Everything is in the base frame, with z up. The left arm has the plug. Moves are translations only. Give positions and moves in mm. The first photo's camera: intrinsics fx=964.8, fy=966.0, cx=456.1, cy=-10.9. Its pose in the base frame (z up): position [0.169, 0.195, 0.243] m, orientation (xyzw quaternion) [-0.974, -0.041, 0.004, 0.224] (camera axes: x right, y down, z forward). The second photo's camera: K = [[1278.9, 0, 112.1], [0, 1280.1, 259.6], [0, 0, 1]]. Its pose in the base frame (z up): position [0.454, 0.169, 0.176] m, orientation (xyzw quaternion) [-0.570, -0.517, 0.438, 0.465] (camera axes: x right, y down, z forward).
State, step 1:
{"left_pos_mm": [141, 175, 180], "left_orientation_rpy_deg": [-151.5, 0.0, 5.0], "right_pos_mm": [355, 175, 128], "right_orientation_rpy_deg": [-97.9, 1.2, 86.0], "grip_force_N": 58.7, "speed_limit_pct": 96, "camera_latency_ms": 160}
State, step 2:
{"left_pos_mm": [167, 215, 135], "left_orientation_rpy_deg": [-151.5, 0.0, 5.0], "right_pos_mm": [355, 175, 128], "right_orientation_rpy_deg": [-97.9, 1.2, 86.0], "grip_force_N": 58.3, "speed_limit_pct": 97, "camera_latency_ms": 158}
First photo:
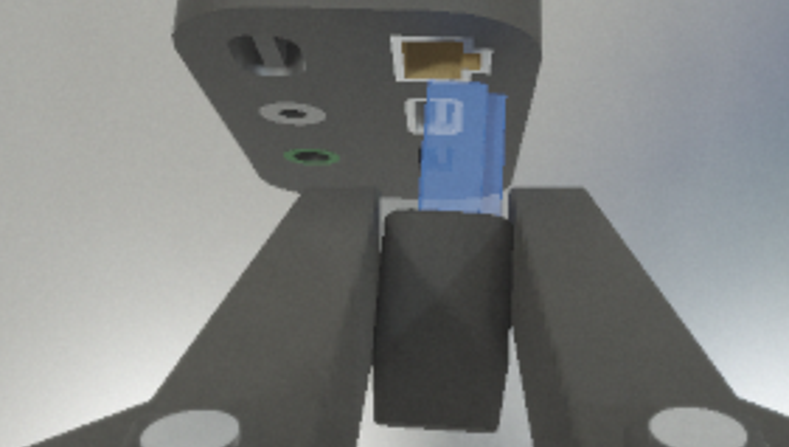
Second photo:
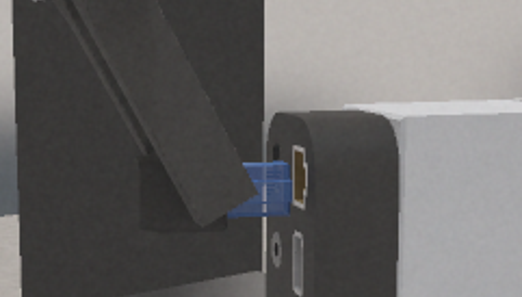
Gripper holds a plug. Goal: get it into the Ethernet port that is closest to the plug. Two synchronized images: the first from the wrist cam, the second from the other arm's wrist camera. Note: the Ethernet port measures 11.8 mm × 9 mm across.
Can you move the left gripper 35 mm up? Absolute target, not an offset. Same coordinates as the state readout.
[167, 215, 170]

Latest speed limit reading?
97%
